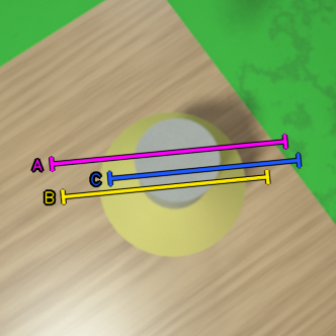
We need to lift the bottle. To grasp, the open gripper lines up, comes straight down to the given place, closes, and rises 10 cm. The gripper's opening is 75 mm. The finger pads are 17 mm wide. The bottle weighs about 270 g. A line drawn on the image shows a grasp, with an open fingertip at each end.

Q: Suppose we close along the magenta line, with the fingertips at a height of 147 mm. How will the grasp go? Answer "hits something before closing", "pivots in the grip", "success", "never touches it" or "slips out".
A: never touches it
